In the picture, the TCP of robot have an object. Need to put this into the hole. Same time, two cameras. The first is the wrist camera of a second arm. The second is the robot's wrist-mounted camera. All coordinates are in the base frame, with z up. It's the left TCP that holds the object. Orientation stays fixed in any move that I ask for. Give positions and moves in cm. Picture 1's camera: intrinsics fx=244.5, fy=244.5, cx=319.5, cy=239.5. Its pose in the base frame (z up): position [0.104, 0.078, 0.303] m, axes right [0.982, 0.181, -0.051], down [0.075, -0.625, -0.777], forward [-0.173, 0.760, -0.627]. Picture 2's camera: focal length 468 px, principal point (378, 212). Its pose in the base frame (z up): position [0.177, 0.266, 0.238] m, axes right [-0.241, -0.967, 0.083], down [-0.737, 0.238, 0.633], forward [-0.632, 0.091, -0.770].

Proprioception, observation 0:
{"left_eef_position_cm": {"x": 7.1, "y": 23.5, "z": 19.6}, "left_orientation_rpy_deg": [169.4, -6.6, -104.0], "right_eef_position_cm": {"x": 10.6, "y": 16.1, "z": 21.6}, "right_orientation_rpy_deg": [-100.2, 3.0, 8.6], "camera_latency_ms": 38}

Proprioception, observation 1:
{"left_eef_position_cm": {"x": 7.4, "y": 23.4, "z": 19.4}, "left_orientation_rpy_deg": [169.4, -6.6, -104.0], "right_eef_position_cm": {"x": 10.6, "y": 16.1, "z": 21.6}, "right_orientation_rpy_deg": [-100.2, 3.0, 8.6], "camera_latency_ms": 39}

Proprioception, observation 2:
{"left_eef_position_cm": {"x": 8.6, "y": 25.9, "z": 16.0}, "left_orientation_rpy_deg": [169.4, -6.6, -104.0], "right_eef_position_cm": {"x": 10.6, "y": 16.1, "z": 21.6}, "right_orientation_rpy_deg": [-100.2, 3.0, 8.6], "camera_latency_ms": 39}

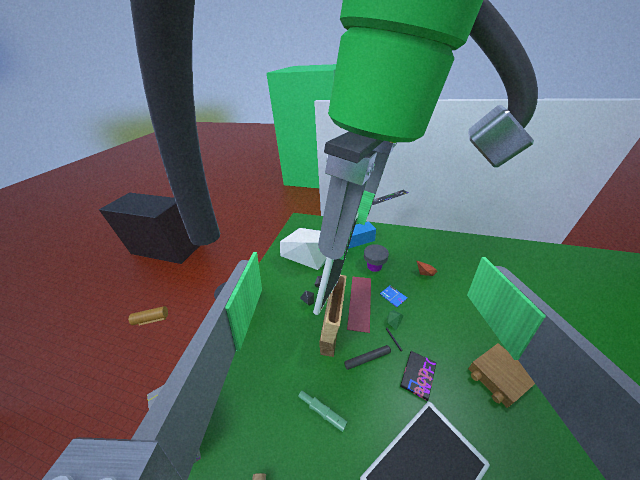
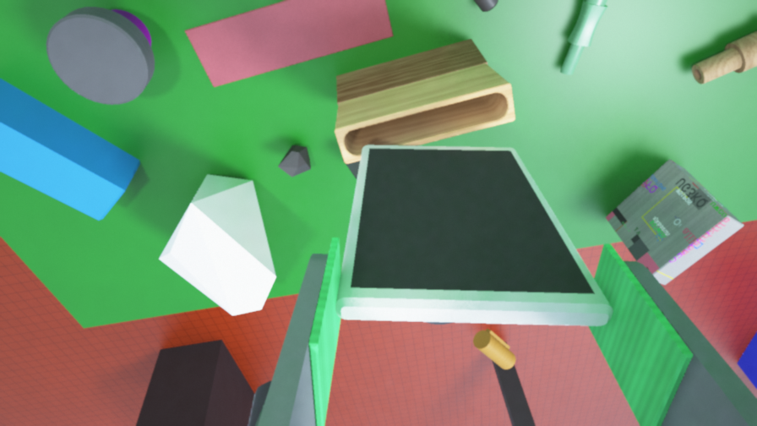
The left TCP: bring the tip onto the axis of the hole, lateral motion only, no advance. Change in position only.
{"x": 1.2, "y": 0.3, "z": -0.2}
